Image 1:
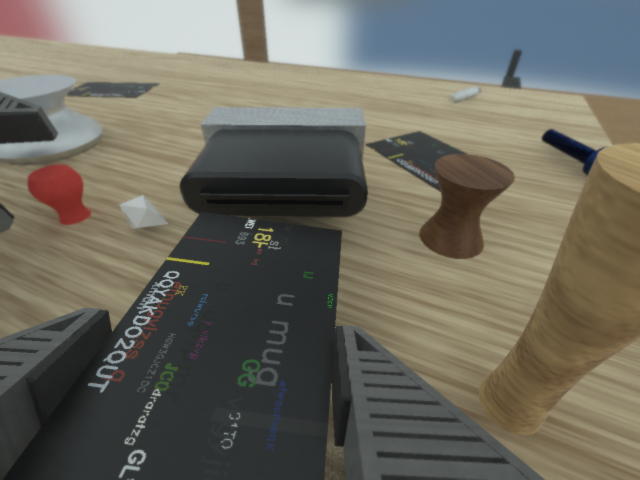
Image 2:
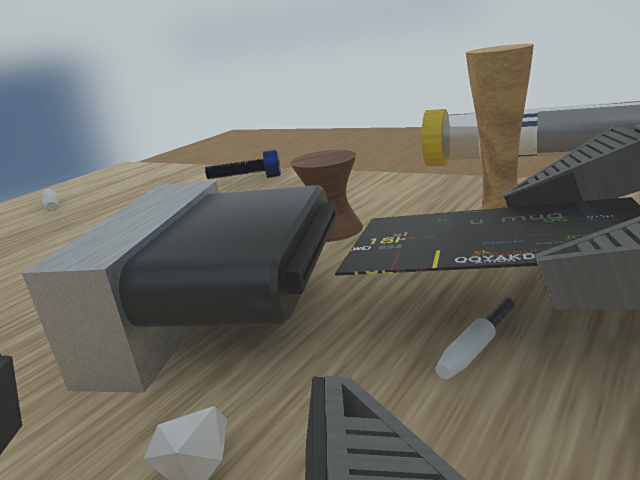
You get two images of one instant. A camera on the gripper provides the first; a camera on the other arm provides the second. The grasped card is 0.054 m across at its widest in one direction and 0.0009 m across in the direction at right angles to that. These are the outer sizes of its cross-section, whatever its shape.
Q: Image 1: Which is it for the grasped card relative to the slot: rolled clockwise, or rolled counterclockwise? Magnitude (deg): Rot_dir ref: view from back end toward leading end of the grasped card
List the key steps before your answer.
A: Across its leading end, its midline runs from (205, 213) to (338, 230)
Matched to the slot, that would run from (205, 218) to (338, 225)
So it's rolled about 5° clockwise
Answer: clockwise, 5°
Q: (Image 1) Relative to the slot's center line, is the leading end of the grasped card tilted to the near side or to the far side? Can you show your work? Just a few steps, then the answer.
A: If it were straight, the grasped card would be seen about 38° from end-on
It's seen about 36° from end-on
Its back end leans 38 - 36 = 2° to the near side, so its leading end points to the far side
Answer: far side
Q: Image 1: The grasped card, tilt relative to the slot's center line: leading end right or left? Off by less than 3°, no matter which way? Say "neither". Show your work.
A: Leading end at (271, 221)
50 mm back along its center line: (229, 329)
If it were straight, that would be at (246, 336)
The difference has a component of 18.1 px left
At about 3.94 px/mm, that's 18.1 / 3.94 = 4.6 mm
Its back end leans asin(4.6 / 50) = 5° that way, so its leading end points right
Answer: right
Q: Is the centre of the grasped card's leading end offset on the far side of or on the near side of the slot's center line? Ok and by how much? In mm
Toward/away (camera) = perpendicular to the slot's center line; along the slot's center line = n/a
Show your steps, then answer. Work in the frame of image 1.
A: Image 1: leading end at (271, 221), slot at (274, 202)
Image 2: leading end at (355, 243), slot at (321, 240)
Let g be the gap along the axis, d the offset away from image 1's camera, and s the offset to the right in image 1
s ≈ 0.4 mm
In image 1 it looks 7.5 mm out along the axis: 0.56 g + 0.83 d = 7.5
In image 2 it looks 11.2 mm out along the axis: 0.97 g + 0.03 d + 0.22 s = 11.2
Solving: g = 11.4 mm, d = 1.3 mm
Answer: far side, 1.3 mm
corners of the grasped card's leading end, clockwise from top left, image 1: (204, 212), (338, 229), (338, 231), (205, 214)
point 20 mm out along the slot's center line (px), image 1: (267, 232)
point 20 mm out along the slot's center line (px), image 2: (381, 237)
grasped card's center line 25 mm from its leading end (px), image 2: (433, 237)
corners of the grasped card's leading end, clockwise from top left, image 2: (370, 219), (371, 221), (336, 273), (335, 270)
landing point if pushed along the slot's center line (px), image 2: (321, 244)
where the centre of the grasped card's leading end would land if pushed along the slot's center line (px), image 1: (275, 205)
